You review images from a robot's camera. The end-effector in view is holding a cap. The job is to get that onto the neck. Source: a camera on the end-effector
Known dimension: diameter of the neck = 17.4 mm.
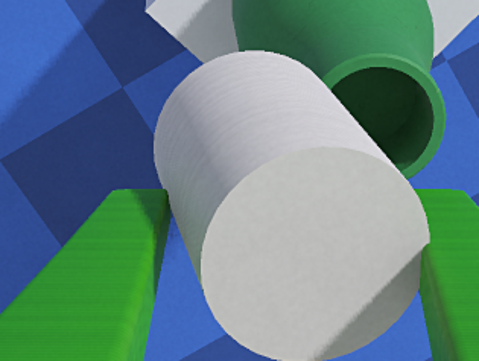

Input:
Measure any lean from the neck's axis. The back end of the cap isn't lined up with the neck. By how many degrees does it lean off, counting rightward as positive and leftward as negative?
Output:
+7.6°
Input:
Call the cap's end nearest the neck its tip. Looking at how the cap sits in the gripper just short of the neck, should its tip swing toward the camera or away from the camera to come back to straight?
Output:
Its tip should swing 2.8° away from the camera.
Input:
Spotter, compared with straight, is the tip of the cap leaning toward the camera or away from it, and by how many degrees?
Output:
Toward the camera, 2.8°
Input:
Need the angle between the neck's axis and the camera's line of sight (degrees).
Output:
21.0°
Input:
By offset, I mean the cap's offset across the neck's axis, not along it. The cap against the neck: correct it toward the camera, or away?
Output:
away
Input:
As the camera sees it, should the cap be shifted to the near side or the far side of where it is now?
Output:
the far side
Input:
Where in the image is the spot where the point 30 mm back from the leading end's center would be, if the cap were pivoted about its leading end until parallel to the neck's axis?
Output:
(268, 252)
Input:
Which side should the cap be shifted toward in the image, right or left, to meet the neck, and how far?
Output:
Right, 14.8 mm
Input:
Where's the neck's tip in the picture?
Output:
(375, 123)
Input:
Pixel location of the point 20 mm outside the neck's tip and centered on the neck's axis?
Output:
(404, 184)
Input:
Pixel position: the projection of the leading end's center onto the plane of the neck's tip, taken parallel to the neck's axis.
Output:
(244, 119)
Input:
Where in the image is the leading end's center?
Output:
(248, 142)
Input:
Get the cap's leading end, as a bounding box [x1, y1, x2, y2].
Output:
[153, 50, 339, 230]
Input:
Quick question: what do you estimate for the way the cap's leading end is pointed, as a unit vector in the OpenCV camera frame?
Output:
[-0.23, -0.36, 0.91]
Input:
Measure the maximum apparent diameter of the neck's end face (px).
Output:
144 px
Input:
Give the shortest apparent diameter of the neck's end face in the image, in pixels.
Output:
134 px
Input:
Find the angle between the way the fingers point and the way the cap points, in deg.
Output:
13.2°
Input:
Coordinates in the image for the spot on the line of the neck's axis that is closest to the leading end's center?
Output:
(386, 146)
